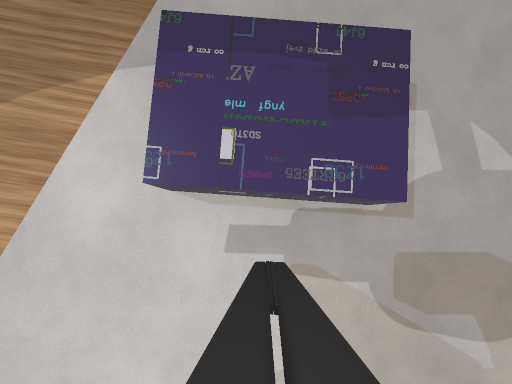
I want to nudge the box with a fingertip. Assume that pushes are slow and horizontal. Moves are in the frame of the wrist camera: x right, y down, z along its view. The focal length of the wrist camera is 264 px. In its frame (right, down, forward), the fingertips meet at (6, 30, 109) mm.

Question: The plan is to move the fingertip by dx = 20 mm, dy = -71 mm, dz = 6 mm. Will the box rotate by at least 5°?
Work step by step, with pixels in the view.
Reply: The push goes from (269, 265) to (314, 99).
In the view, it goes mostly up.
The center of mass is at (277, 119). Projected to the push's height, it's at (279, 110).
The push's line passes right of the center of mass.
Pushing up, right of the center of mass, turns it counterclockwise.
Answer: Yes.

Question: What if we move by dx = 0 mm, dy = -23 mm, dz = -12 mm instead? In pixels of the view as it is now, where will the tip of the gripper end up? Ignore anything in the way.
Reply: (271, 211)

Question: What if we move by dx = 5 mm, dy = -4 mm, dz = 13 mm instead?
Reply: (278, 250)
